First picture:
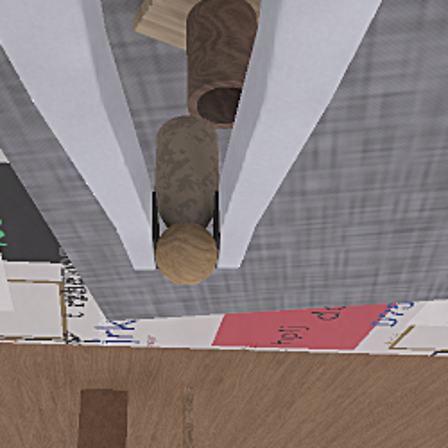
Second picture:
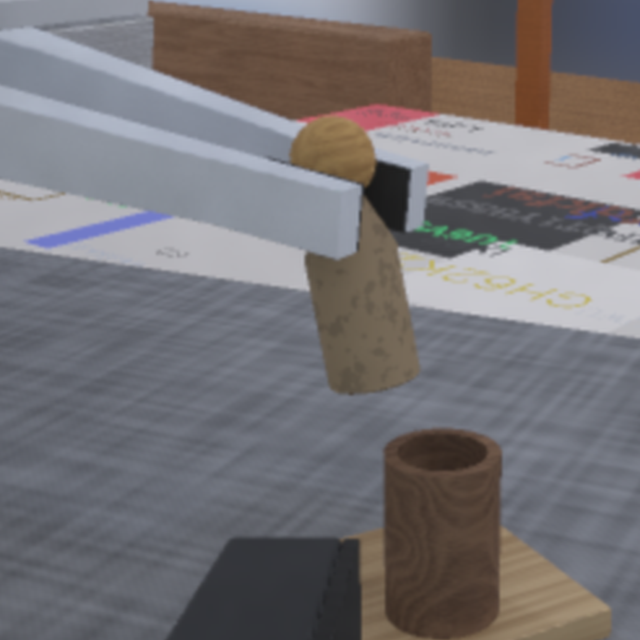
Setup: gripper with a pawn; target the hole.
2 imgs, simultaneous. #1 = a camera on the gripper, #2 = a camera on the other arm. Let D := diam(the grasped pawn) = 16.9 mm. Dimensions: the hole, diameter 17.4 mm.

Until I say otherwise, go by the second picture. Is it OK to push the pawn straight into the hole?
No. Tilt the pawn's back end 10° to the right and 5° nearer to the camera, pivoting on its leading end. Move the pawn 12 mm to the right and 6 mm further from the camera. Then push it straight in.
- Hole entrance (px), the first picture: [225, 105]
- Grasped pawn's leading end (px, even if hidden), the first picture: [187, 137]
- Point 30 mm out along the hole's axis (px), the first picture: [229, 191]
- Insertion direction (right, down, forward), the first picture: [-0.01, -0.87, 0.49]
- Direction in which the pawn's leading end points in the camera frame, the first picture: [0.01, -0.76, 0.65]
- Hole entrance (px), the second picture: [442, 451]
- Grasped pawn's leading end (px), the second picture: [375, 380]
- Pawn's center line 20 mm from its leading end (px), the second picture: [355, 274]
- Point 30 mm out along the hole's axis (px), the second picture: [443, 302]
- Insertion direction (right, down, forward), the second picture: [-0.02, 0.95, 0.30]
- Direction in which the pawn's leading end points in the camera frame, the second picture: [0.16, 0.96, 0.22]
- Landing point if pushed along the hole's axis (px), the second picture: [376, 465]
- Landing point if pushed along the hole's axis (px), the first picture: [186, 90]
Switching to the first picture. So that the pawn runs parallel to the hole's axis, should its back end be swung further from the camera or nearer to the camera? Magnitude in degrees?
11° further
